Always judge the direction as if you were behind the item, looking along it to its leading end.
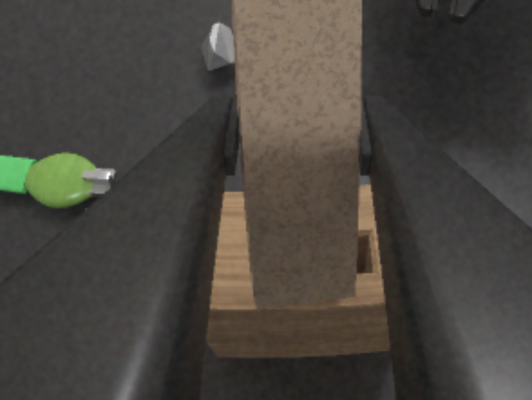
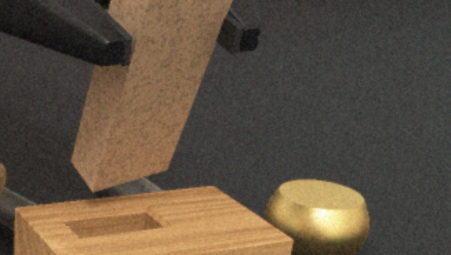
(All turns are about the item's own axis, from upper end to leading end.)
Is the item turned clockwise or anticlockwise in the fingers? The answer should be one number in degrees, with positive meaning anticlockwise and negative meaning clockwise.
10
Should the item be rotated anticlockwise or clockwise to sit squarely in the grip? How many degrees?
clockwise, 10°
